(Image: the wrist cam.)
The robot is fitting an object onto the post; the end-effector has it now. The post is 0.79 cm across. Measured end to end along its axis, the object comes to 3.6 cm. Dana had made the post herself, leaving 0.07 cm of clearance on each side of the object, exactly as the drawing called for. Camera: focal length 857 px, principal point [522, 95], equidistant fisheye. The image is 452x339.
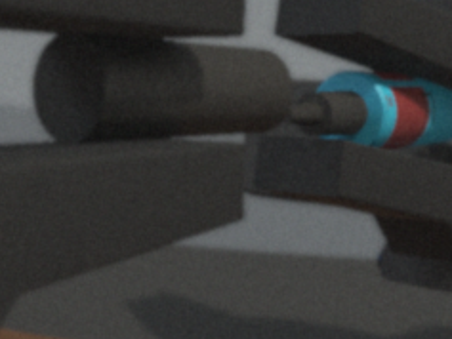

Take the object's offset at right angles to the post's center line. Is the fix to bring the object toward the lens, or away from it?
Away from the lens, 2.8 mm.
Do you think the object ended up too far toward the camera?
Yes
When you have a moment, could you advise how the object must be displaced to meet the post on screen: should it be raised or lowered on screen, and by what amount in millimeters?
Lowered, 3.6 mm
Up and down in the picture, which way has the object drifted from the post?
Up
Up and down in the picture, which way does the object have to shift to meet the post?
Down
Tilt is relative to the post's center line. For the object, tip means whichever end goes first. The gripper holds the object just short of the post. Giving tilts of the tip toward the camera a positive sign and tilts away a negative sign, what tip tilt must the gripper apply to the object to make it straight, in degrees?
-2°
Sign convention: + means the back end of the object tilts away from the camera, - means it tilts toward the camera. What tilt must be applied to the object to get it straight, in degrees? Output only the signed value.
-2
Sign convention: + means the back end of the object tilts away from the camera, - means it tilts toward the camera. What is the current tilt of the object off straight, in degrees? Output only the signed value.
+2
